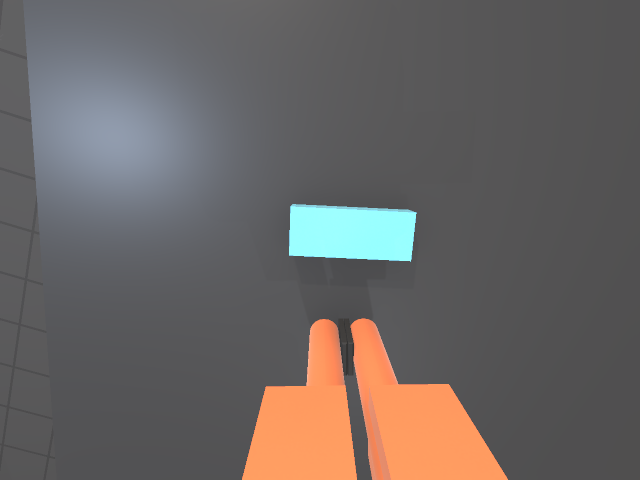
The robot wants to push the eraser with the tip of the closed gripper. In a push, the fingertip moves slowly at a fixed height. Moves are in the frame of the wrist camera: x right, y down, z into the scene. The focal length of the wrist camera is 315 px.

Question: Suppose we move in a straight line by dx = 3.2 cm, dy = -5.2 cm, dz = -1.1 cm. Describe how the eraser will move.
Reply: It slides, and turns counterclockwise by about 40° (seen from above).

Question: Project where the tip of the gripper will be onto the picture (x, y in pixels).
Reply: (418, 220)

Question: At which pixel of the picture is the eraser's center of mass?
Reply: (350, 232)

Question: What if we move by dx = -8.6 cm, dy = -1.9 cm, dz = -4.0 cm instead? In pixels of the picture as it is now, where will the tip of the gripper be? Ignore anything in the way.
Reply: (99, 312)

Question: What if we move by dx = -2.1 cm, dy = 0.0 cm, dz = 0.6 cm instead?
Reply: (298, 328)

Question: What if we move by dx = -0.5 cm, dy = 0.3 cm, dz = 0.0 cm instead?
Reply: (333, 338)
